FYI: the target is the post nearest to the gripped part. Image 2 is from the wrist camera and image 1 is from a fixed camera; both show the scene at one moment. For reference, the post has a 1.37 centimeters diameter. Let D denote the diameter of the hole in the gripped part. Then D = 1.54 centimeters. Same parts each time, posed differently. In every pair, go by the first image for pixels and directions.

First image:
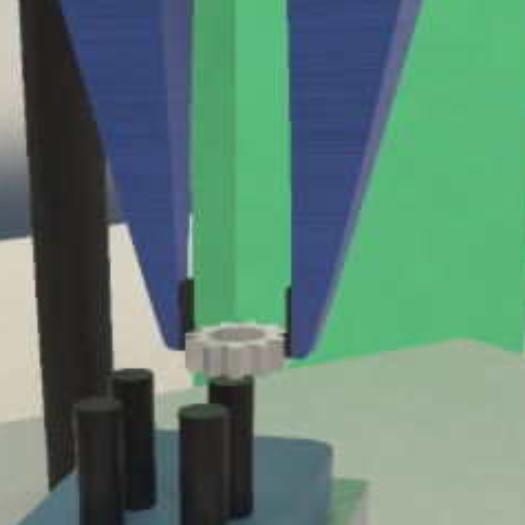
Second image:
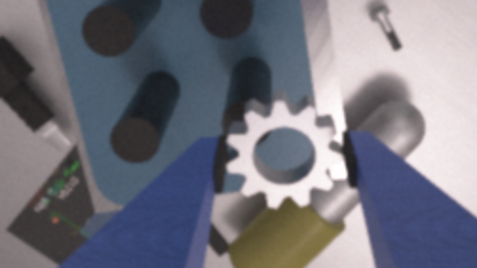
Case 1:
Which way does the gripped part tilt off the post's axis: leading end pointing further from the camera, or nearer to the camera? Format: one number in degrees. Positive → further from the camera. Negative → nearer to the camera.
0
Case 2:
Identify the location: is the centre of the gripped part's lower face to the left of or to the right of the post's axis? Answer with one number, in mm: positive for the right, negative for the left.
9.3
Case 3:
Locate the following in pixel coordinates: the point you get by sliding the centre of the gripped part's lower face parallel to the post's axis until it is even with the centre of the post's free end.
[236, 413]

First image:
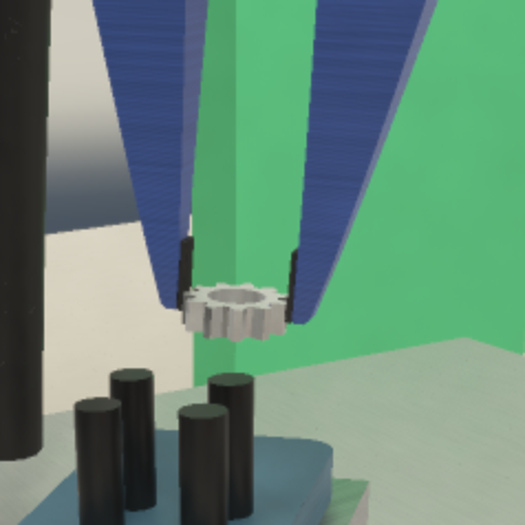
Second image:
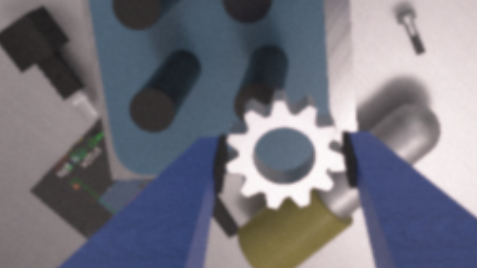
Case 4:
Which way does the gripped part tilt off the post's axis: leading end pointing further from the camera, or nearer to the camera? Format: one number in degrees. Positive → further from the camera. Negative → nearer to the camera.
2
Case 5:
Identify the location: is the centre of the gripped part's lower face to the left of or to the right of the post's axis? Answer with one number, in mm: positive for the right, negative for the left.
8.4
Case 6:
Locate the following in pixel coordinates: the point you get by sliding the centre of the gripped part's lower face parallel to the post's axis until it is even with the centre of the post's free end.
[233, 413]

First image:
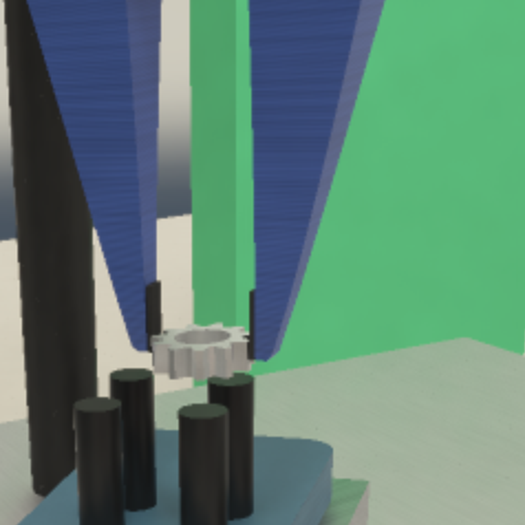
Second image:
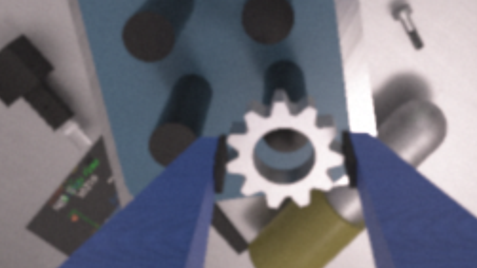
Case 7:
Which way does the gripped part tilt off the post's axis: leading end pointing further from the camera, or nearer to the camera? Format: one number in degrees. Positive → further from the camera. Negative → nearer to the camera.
1
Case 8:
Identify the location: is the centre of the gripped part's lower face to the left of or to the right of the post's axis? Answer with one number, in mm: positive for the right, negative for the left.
0.1
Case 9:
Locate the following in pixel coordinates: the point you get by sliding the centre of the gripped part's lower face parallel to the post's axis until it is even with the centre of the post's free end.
[203, 408]

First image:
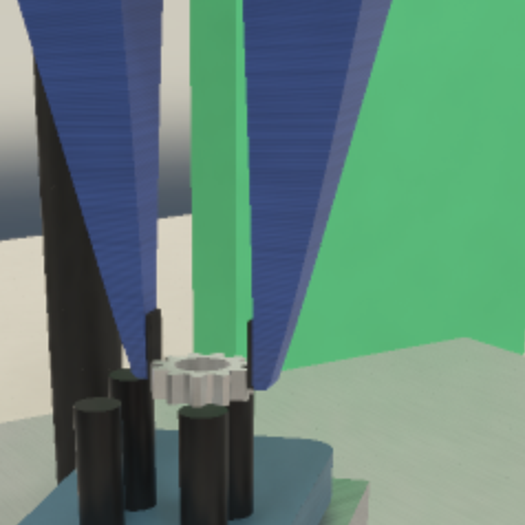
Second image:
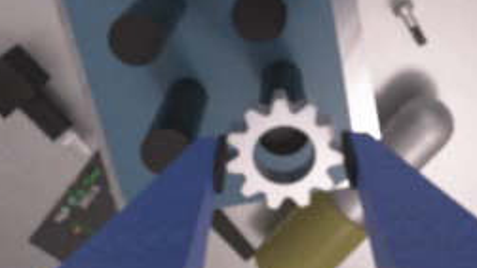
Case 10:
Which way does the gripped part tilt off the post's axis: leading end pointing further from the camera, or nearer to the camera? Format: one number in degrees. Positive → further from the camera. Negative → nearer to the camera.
-2
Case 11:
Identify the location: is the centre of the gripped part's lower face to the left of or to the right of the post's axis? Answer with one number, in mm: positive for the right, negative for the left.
-0.3
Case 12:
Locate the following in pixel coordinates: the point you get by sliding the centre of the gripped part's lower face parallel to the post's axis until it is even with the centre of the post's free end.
[201, 411]

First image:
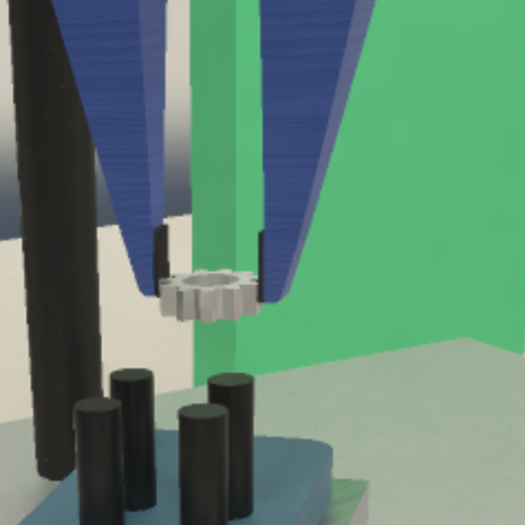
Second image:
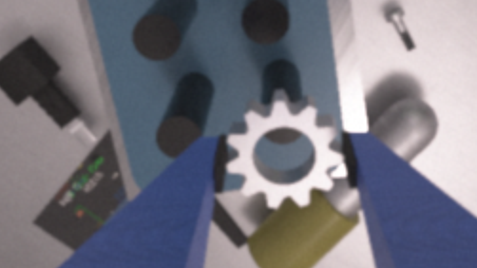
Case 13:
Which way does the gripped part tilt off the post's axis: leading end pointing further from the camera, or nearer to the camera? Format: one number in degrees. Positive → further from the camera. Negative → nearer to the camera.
0
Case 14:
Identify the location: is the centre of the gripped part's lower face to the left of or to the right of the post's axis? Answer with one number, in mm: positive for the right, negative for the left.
2.3
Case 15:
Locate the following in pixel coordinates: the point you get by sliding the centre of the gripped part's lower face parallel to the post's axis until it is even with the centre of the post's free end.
[211, 404]
